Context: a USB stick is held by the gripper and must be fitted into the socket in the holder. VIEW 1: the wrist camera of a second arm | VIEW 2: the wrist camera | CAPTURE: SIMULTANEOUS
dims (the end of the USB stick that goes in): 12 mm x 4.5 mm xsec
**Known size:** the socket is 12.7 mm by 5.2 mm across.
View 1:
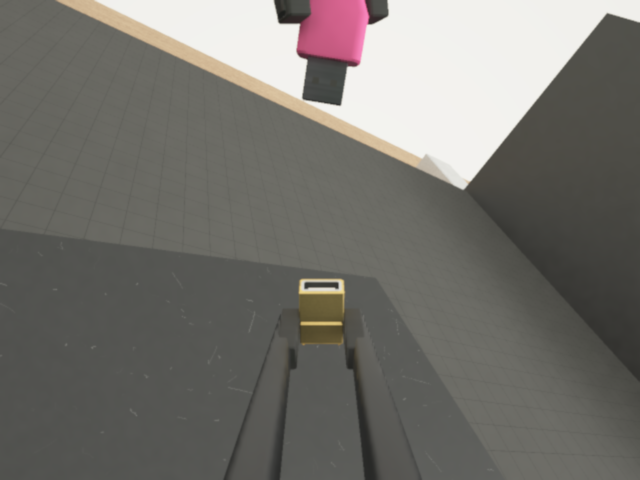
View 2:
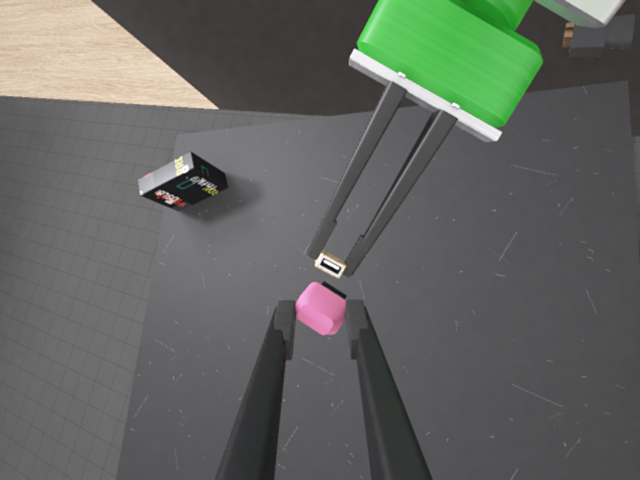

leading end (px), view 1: [321, 102]
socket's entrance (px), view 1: [321, 285]
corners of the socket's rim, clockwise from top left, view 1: [304, 281], [338, 281], [339, 289], [303, 289]
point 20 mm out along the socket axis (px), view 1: [321, 236]
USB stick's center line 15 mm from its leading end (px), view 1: [329, 49]
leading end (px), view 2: [333, 292]
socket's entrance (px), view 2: [330, 266]
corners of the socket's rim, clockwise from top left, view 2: [323, 257], [342, 267], [338, 275], [319, 264]
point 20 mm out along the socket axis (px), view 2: [332, 271]
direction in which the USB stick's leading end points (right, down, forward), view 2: [0.25, -0.22, 0.95]
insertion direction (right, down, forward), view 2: [-0.01, -0.07, 1.00]
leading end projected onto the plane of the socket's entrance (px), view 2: [328, 271]
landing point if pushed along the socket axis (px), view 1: [321, 280]
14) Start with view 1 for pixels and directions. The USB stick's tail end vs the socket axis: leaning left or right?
right
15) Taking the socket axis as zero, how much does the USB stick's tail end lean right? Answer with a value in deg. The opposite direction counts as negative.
8.9
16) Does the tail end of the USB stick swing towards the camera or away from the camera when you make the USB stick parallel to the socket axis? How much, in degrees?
14.9 degrees towards
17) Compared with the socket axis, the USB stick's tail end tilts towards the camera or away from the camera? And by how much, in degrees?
14.9 degrees away
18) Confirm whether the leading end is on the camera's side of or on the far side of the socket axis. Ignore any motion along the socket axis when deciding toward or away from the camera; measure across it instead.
far side
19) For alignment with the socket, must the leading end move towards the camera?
yes
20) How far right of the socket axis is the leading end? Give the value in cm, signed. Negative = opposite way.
-0.01
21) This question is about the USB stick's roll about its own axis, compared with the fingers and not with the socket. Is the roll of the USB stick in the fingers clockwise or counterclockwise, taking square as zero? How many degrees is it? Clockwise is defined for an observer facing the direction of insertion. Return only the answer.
30.0 degrees clockwise
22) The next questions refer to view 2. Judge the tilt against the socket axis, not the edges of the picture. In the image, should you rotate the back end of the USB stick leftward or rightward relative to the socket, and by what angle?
Rightward, 15.0°
